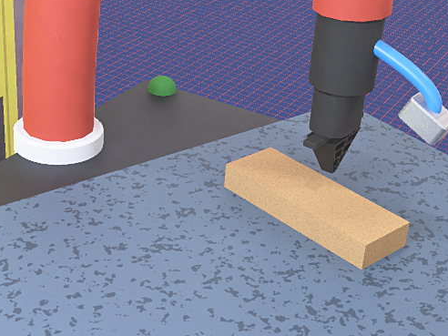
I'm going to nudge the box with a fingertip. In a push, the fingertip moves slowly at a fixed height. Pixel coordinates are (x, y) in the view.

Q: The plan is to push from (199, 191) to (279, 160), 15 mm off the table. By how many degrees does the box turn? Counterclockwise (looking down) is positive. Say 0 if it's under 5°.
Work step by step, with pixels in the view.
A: In the view, it goes mostly right.
The center of mass is at (312, 203).
The push's line passes above the center of mass.
Pushing right, above the center of mass, turns it clockwise.
Answer: -35
